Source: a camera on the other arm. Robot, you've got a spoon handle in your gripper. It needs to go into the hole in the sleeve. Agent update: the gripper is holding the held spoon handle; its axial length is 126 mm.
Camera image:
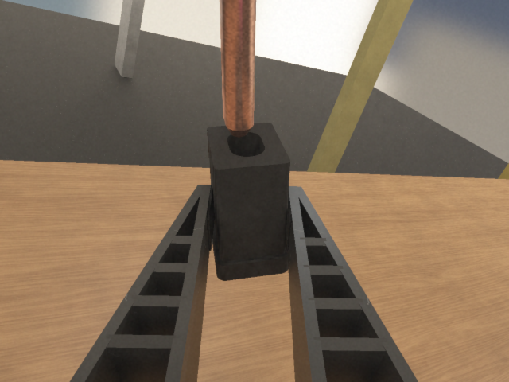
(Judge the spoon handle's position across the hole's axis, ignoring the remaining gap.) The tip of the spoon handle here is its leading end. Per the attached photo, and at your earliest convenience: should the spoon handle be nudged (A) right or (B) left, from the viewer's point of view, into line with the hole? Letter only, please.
A

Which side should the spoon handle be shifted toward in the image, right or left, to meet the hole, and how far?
Right, 2 mm

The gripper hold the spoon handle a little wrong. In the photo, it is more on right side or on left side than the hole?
Left side

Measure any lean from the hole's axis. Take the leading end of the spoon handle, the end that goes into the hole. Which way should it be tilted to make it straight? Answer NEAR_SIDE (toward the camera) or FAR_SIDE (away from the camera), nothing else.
NEAR_SIDE

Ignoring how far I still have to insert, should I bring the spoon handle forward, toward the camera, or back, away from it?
I should bring it forward.

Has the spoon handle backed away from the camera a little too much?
Yes
